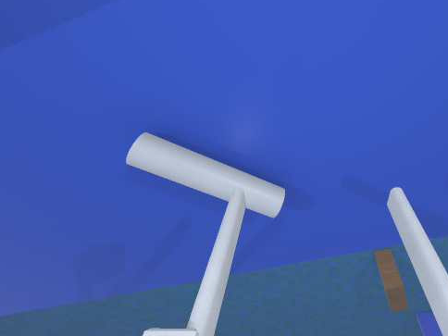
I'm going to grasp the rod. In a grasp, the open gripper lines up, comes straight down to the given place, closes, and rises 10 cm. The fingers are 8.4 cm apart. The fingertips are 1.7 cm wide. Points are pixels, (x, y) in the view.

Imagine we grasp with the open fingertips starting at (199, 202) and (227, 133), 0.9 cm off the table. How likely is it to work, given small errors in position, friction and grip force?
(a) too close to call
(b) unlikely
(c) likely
c
